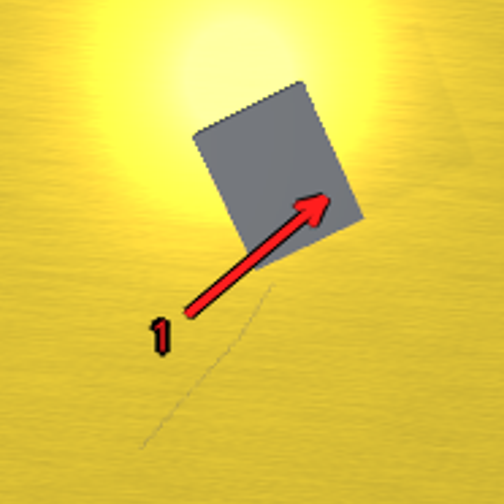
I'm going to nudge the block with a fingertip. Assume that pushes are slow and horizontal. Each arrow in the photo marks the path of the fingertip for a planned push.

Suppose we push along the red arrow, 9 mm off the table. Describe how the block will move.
It slides, and turns counterclockwise by about 50° (seen from above).
